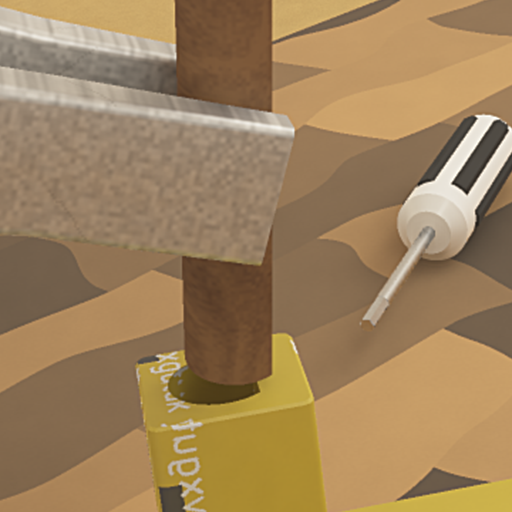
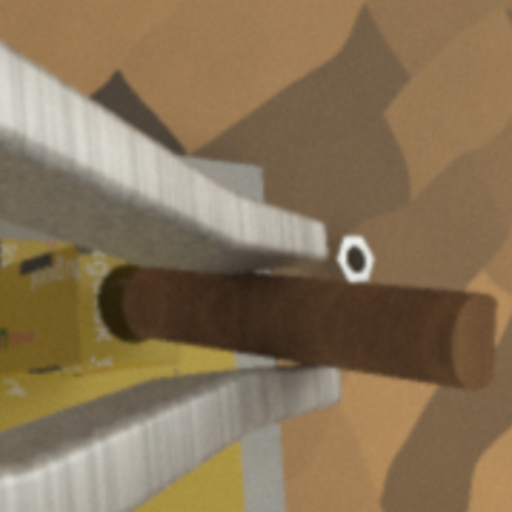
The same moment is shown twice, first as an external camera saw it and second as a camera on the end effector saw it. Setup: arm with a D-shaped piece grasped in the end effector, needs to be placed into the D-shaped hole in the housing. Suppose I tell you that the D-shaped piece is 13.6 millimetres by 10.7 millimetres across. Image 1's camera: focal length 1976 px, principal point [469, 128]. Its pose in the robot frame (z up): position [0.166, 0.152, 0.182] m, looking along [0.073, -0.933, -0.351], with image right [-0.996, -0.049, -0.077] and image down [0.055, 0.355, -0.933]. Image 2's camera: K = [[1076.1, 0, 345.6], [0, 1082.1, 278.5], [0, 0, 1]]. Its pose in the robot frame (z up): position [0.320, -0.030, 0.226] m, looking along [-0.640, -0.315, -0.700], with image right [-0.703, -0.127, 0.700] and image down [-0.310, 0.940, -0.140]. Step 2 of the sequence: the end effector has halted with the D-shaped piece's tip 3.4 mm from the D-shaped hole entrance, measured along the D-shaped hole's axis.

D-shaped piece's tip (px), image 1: [235, 353]
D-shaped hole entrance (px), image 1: [221, 378]
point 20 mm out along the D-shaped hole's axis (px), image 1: [203, 242]
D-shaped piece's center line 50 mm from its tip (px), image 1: [231, 24]
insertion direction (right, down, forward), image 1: [0.08, 0.93, 0.35]
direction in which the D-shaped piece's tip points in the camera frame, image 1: [-0.05, 0.86, 0.51]
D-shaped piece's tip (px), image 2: [153, 301]
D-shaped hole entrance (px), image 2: [132, 303]
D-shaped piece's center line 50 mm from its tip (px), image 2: [363, 327]
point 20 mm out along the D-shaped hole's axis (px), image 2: [198, 288]
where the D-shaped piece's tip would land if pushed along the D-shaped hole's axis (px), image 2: [142, 303]
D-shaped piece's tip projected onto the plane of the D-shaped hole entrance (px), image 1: [238, 375]
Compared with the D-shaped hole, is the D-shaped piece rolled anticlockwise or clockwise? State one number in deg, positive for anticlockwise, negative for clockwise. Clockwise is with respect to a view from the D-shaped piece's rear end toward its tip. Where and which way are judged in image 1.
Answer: 2
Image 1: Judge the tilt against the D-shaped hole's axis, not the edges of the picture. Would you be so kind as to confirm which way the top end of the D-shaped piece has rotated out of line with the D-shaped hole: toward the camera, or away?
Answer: Toward
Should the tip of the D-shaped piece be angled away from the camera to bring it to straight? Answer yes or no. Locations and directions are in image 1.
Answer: no
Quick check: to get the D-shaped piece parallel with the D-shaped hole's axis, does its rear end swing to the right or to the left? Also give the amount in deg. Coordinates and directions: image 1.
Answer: left, 5°
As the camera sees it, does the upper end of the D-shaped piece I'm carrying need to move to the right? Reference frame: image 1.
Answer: No
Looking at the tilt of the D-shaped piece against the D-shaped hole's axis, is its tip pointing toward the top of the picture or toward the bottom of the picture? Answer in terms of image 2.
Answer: up
